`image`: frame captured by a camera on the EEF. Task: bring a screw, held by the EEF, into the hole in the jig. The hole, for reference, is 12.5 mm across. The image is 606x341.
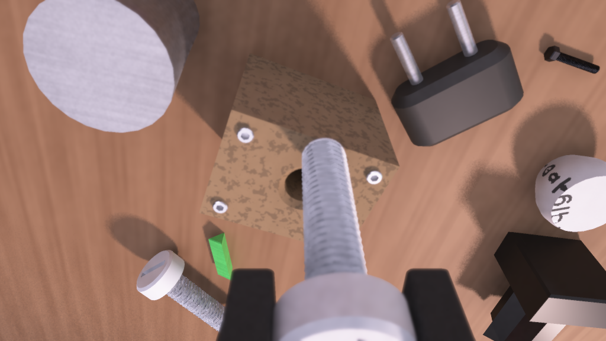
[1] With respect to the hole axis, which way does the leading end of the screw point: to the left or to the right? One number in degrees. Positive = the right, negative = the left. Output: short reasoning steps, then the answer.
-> Leading end at [323, 155]
50 mm back along its center line: [340, 320]
If it were straight, that would be at [337, 317]
The difference has a component of 2.9 px to the right
At about 5.97 px/mm, that's 2.9 / 5.97 = 0.5 mm
Its rear end leans asin(0.5 / 50) = 1° that way, so its leading end points to the left
So: -1
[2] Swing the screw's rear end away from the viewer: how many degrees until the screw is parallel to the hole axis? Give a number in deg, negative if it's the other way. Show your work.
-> If it were straight, the screw would be seen about 33° from end-on
It's seen about 34° from end-on
Its rear end leans 34 - 33 = 1° away from the viewer, so its leading end points toward the viewer
So: -1
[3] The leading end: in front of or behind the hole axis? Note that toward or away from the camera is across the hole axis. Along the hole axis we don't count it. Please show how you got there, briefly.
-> Leading end at [323, 155], hole at [305, 189]
Gap along the axis ≈ 2.8 mm
Pushed straight in, it lands at [323, 149]
Its miss has a component of 38.4 px toward the viewer
Scale that way ≈ 2.85 px/mm
Offset = 38.4 / 2.85 = 13.5 mm
So: in front
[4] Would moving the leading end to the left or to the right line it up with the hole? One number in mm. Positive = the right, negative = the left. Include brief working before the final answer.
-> Leading end at [323, 155], hole at [305, 189]
Gap along the axis ≈ 2.8 mm
Pushed straight in, it lands at [323, 149]
Its miss has a component of 19.6 px to the right
Scale that way ≈ 3.48 px/mm
Offset = 19.6 / 3.48 = 5.6 mm
So: -5.6
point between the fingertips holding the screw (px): [338, 291]
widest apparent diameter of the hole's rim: 42 px
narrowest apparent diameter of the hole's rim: 33 px
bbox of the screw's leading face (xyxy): [302, 137, 344, 172]
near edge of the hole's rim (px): [304, 172]
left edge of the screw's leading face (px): [302, 156]
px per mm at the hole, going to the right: 3.4
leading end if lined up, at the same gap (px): [305, 195]
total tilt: 1°
